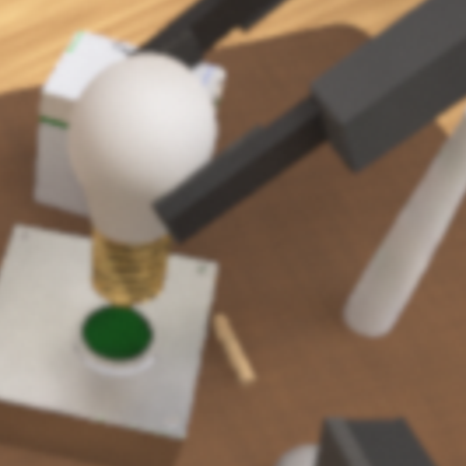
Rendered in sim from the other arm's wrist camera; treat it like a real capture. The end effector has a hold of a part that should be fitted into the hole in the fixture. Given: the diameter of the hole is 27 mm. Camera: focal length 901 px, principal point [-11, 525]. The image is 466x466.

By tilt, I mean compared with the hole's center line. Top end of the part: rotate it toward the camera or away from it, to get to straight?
Toward
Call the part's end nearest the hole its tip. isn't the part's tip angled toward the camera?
yes
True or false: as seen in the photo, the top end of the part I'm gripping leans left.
True
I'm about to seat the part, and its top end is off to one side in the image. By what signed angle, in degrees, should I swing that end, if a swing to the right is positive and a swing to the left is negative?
5.1°
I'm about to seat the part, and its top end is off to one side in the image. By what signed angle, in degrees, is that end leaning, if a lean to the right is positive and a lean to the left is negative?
-5.1°
